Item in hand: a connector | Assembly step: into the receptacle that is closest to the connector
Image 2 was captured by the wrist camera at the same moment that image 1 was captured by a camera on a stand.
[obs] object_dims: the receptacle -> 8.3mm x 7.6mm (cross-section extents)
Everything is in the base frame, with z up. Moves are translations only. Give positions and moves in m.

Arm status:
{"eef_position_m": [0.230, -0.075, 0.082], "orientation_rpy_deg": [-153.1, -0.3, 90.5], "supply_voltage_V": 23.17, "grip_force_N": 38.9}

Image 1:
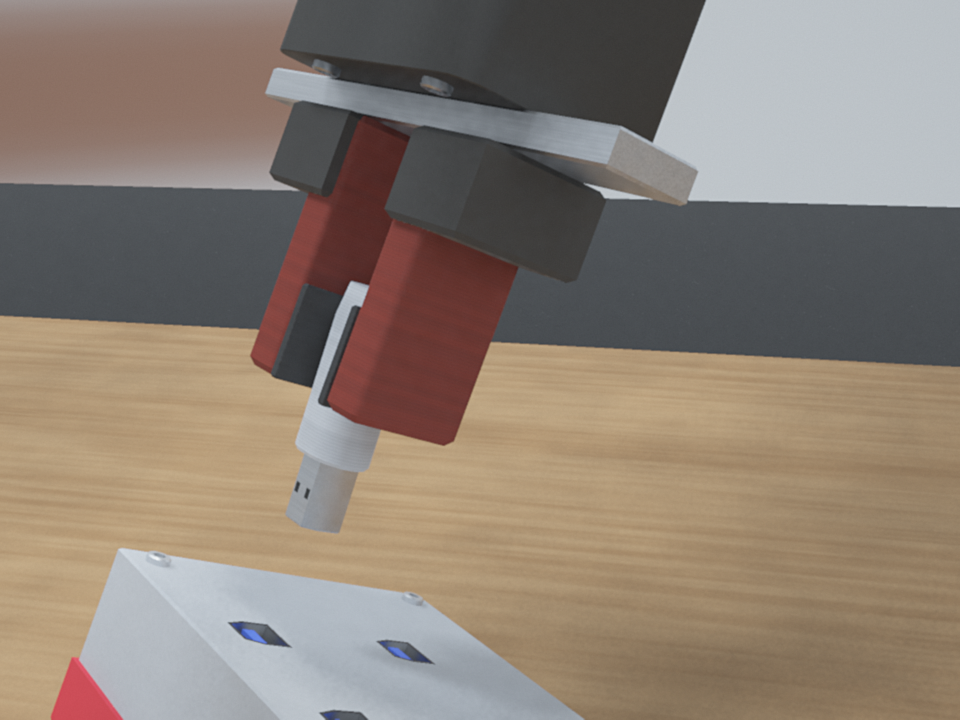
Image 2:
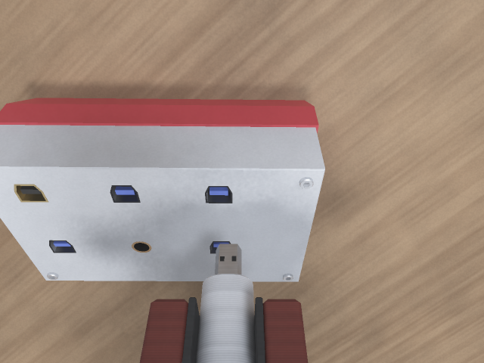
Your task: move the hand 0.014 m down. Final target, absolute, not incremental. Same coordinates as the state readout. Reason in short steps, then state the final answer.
Now at [0.230, -0.075, 0.082]
Move by [0.000, 0.000, -0.014]
x: 0.230 + 0.000 = 0.230
y: -0.075 + 0.000 = -0.075
z: 0.082 - 0.014 = 0.068
=> [0.230, -0.075, 0.068]
